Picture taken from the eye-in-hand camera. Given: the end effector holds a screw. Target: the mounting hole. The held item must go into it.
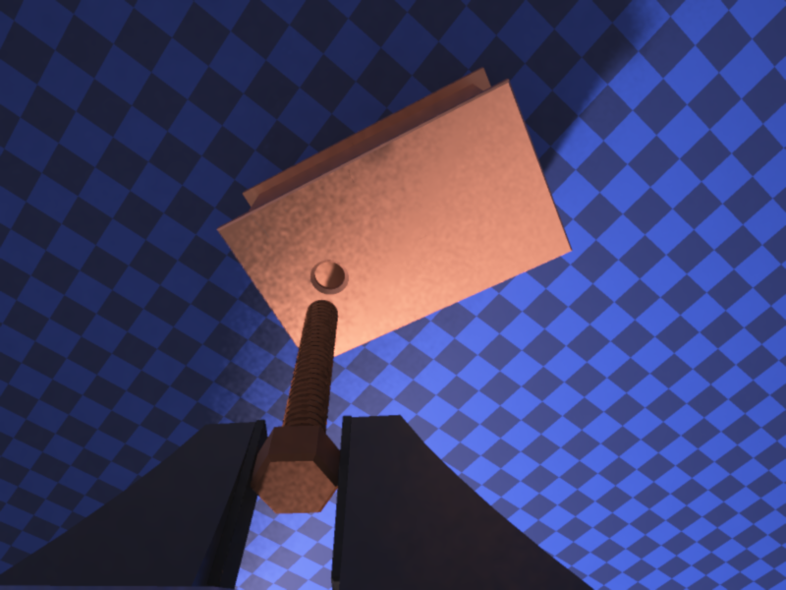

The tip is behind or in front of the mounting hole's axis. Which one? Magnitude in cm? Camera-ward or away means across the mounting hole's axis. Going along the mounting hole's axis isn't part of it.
In front, 0.07 cm
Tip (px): [322, 313]
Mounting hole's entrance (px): [329, 277]
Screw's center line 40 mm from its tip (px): [297, 473]
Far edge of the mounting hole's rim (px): [327, 290]
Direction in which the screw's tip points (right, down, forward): [-0.04, -0.45, 0.89]
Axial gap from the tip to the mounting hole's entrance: 1.72 cm
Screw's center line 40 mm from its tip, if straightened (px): [297, 473]
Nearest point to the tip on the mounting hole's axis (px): [323, 316]
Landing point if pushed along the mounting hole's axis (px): [328, 274]
